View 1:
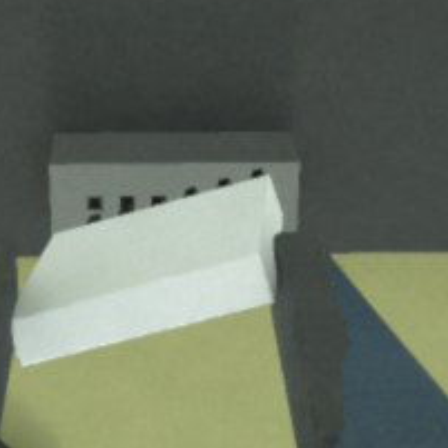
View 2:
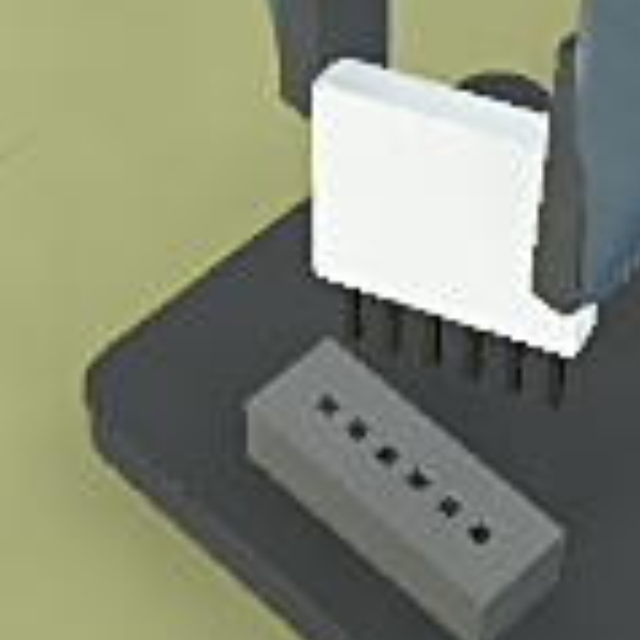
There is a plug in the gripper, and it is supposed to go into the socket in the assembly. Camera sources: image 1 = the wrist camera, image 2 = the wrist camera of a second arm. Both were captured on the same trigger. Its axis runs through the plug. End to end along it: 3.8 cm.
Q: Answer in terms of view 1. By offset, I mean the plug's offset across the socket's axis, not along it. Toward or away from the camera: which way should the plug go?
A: Away from the camera
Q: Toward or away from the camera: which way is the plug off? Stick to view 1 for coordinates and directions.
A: Toward the camera
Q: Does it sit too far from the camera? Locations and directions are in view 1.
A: No.
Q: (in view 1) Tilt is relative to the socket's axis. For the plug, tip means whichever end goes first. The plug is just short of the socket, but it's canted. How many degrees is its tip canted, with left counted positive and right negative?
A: -8°
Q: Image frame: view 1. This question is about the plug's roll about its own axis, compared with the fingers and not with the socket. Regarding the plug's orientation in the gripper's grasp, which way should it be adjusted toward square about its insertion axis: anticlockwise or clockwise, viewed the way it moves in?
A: Clockwise
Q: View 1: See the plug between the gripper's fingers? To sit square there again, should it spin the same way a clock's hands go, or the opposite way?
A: It should spin the same way as a clock's hands, by 19°.
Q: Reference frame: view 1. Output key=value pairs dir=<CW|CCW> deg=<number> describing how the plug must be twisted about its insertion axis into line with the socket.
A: dir=CW deg=19
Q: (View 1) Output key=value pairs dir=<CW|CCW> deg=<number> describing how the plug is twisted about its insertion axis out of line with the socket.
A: dir=CCW deg=19
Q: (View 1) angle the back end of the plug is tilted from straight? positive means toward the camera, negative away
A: +7°
